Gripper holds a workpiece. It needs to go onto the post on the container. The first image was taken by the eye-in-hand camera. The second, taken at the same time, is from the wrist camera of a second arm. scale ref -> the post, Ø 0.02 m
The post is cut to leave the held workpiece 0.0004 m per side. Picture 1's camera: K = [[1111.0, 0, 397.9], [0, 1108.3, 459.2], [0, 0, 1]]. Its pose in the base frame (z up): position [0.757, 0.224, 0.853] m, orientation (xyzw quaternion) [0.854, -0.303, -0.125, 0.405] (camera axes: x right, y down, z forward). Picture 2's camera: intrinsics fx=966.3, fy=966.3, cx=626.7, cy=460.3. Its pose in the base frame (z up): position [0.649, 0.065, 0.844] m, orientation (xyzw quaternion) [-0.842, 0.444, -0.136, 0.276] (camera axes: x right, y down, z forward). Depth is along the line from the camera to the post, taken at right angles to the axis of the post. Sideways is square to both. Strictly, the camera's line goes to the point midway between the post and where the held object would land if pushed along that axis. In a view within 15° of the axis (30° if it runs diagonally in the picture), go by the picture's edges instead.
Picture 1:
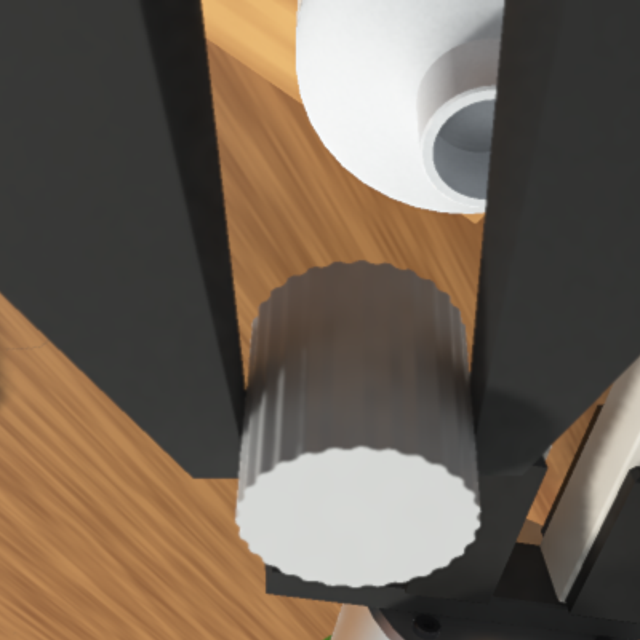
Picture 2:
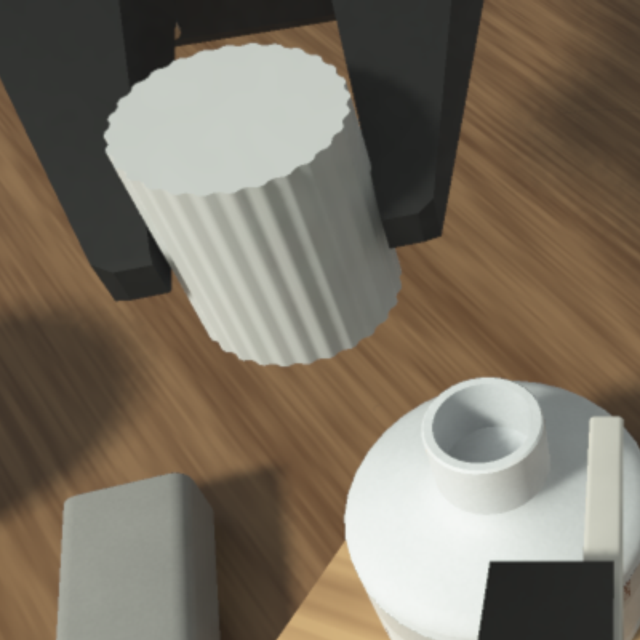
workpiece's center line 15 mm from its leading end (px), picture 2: (264,198)
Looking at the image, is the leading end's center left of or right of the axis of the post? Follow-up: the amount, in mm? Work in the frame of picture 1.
18.8 mm left
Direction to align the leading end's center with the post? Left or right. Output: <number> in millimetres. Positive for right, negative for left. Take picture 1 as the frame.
18.8
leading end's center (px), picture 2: (302,289)
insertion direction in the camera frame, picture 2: [0.02, 0.59, 0.81]
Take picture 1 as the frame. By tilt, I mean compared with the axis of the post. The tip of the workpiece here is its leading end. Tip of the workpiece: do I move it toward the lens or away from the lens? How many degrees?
Away from the lens, 2°
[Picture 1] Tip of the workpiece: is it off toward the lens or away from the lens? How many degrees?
Toward the lens, 2°
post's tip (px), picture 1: (491,151)
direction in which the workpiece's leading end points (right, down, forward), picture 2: [0.02, 0.56, 0.83]
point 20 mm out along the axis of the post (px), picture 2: (463,337)
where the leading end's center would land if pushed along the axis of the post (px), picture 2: (368,456)
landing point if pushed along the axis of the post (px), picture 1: (356,160)
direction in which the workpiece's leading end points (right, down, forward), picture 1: [-0.02, -0.79, 0.61]
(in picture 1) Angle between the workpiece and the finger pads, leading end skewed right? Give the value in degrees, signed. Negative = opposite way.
1
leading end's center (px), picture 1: (358,341)
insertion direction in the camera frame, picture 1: [-0.03, -0.77, 0.64]
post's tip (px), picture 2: (482,422)
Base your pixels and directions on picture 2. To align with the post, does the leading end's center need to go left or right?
right
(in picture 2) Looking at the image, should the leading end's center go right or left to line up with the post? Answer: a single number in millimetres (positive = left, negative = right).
-18.8
